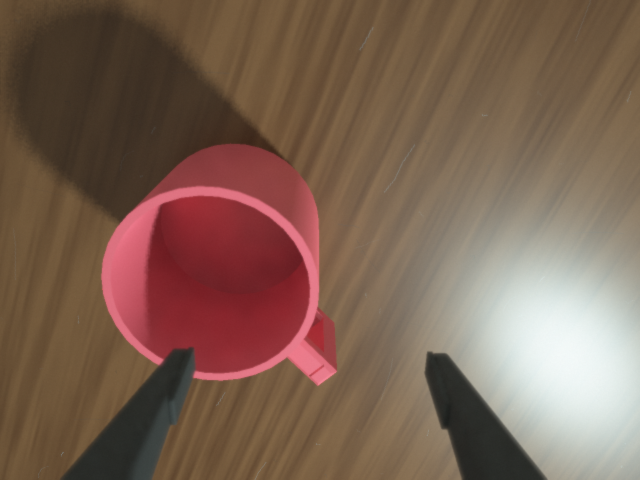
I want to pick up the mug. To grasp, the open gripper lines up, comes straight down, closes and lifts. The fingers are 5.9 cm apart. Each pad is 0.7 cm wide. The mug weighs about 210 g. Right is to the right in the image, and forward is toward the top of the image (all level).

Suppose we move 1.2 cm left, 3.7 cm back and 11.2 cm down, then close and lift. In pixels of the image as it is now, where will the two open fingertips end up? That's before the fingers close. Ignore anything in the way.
[227, 288] and [351, 290]

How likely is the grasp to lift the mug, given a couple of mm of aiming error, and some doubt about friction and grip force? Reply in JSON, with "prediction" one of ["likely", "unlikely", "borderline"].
{"prediction": "likely"}
